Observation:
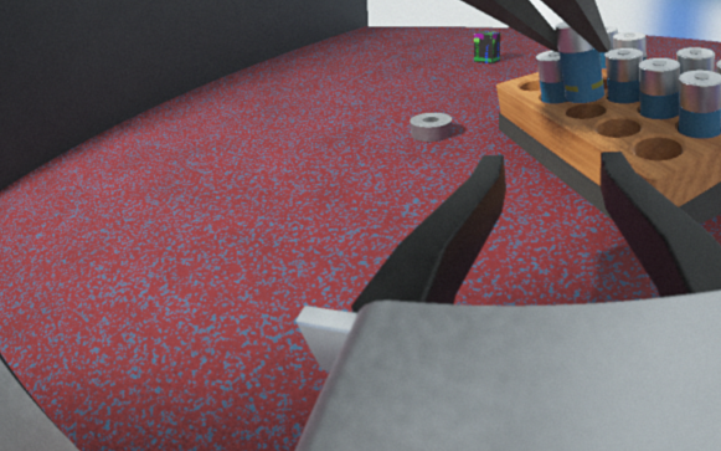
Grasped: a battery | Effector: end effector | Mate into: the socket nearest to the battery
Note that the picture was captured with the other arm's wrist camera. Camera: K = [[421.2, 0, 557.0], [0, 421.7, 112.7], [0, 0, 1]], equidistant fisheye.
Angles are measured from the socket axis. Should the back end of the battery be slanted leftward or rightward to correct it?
It should be slanted rightward.
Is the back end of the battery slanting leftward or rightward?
It slants leftward.
